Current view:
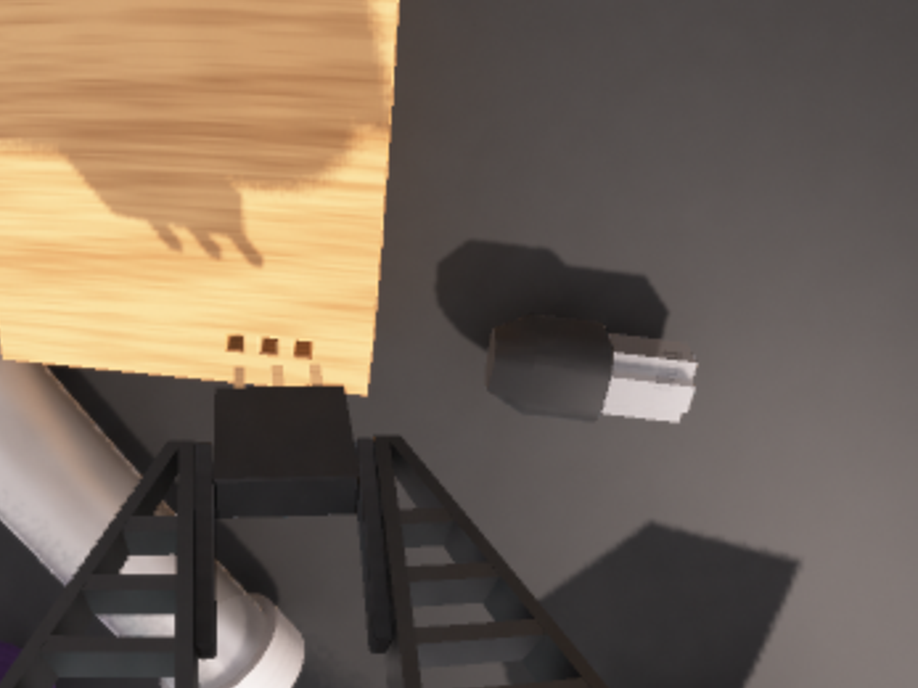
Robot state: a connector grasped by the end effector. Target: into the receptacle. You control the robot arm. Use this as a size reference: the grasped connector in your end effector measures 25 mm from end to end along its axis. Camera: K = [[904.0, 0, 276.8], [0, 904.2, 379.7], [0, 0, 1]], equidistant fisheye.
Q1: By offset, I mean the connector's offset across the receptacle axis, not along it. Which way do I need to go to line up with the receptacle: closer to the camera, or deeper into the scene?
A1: Deeper into the scene.
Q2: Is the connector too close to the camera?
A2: Yes.
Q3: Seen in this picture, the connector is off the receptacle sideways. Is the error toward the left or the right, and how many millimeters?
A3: Toward the right, 2.1 mm
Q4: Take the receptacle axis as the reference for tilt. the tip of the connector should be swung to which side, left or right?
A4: right
